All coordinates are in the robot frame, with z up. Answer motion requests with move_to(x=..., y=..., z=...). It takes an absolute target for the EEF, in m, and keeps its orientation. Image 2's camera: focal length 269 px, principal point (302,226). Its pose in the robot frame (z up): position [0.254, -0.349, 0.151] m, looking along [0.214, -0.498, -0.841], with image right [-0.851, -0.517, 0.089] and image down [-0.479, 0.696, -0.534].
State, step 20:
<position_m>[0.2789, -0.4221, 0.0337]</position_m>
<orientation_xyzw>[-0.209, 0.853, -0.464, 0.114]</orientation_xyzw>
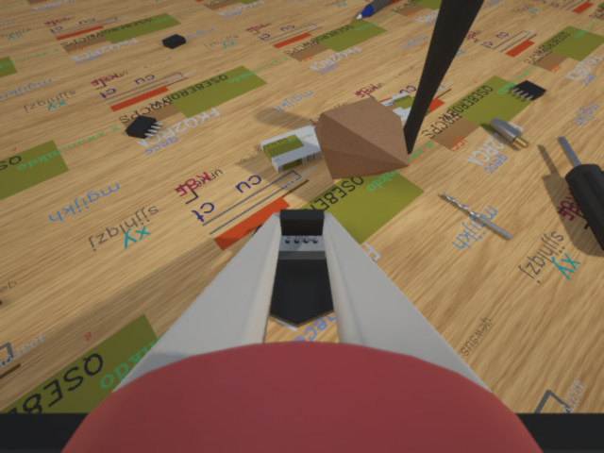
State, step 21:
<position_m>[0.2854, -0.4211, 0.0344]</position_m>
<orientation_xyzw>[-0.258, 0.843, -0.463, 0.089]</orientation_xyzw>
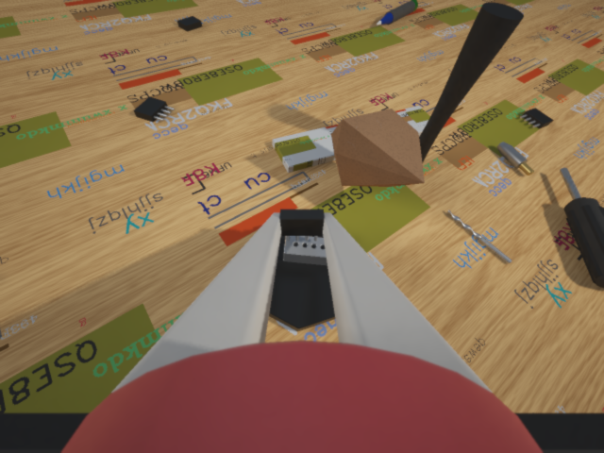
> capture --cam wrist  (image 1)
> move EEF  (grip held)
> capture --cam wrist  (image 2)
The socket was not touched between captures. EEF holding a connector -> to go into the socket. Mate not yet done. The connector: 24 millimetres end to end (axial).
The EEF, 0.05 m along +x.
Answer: move_to(x=0.3354, y=-0.4211, z=0.0344)
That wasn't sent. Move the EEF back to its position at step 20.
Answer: move_to(x=0.2789, y=-0.4221, z=0.0337)
